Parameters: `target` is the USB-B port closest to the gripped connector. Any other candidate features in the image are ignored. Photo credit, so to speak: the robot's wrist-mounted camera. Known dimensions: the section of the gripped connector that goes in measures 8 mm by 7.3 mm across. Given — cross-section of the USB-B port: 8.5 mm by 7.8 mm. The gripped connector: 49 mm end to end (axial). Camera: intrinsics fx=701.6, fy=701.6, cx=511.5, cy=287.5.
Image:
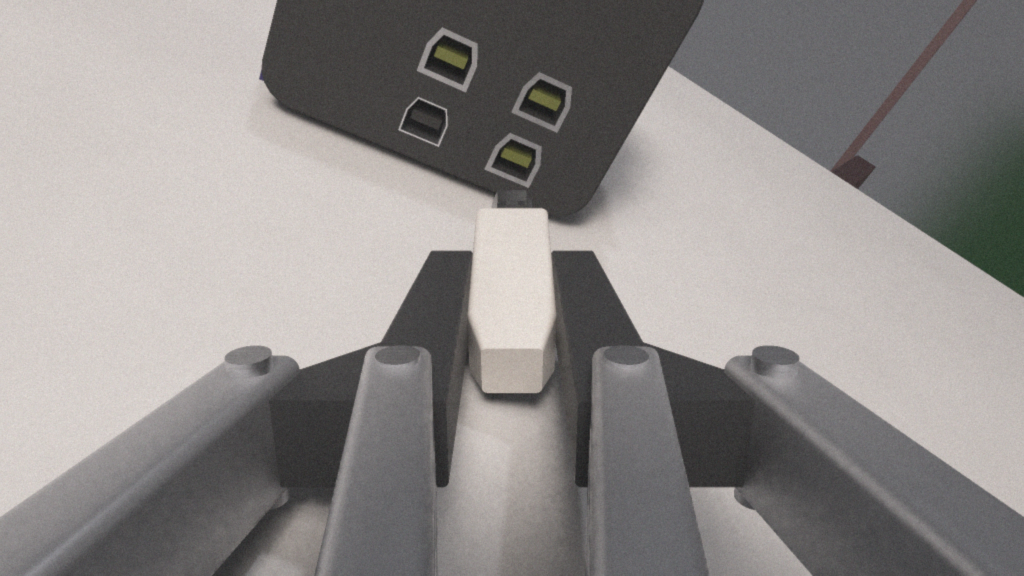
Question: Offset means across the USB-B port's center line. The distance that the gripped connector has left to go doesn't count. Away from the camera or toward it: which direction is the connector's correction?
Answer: Toward the camera.
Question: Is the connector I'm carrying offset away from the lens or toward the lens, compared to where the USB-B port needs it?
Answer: It's offset away from the lens.
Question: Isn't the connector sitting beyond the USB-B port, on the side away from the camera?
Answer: Yes
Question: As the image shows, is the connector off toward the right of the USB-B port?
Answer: No
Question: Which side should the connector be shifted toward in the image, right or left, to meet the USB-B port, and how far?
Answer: Right, 0.7 mm
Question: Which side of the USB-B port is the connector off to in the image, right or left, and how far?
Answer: Left, 0.7 mm
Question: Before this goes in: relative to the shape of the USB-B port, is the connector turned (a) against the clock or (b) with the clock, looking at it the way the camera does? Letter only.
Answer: a
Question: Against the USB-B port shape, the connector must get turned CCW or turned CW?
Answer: CW
